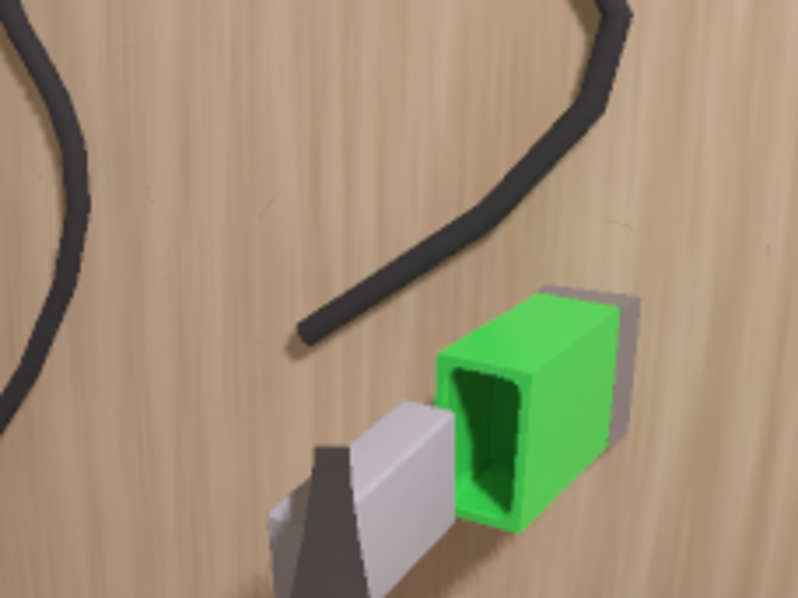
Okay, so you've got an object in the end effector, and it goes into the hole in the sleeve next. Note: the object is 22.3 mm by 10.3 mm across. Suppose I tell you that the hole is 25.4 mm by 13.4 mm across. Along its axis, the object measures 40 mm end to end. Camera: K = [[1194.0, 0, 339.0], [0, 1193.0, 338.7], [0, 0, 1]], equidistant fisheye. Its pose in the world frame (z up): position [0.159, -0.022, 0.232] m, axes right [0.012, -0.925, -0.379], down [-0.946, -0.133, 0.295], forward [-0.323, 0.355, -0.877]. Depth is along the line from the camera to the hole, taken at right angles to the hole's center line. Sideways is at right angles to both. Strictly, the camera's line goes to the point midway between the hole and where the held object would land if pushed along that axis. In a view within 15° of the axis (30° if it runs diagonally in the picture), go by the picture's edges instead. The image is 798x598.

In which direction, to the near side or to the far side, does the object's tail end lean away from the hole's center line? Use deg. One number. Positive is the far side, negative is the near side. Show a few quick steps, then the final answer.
If it were straight, the object would be seen about 36° from end-on
It's seen about 40° from end-on
Its tail end leans 40 - 36 = 4° to the far side, so its tip points to the near side
Answer: 4
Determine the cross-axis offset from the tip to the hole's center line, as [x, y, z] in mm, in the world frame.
[2.6, -6.2, 1.1]
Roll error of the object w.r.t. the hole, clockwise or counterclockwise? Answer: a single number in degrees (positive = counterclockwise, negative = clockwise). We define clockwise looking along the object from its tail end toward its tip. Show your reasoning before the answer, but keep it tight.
Across its tip, its midline runs from (407, 456) to (452, 467)
Matched to the hole, that would run from (407, 456) to (452, 467)
So it's rolled about 0°
Answer: 0
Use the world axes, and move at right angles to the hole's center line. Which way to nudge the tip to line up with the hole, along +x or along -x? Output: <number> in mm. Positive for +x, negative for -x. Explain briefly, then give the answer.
Move toward the bottom of the picture ≈ 2.7 mm, along [-0.70, -0.71, 0.12]
Move to the far side ≈ -6.3 mm, along [-0.72, 0.69, -0.12]
x: 2.7 × -0.7 + -6.3 × -0.72 = 2.6 mm
Answer: 2.6
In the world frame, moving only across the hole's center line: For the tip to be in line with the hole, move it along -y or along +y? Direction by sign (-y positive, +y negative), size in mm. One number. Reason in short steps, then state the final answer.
Move toward the bottom of the picture ≈ 2.7 mm, along [-0.70, -0.71, 0.12]
Move to the far side ≈ -6.3 mm, along [-0.72, 0.69, -0.12]
y: 2.7 × -0.71 + -6.3 × 0.69 = -6.3 mm
Answer: 6.3
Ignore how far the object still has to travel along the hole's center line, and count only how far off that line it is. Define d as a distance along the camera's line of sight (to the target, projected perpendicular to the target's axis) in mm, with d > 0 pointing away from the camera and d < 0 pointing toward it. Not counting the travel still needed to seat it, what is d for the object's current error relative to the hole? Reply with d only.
6.3
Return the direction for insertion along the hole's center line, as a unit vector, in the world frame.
[0.00, -0.17, -0.99]
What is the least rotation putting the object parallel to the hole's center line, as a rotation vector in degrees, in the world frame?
[0, 6, -1]
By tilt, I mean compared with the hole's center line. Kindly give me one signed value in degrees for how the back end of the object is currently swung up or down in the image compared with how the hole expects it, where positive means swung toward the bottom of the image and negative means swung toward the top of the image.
+4°
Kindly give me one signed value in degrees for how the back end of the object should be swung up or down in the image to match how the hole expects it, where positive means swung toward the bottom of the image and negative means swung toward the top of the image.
-4°
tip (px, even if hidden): (429, 461)
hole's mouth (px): (478, 444)
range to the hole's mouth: 20.5 cm
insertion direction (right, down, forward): [0.53, -0.27, 0.80]
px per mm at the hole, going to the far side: 4.9
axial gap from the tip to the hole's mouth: 5.7 mm
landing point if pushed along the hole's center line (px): (445, 450)
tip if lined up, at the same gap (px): (463, 456)
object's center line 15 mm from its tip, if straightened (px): (385, 494)
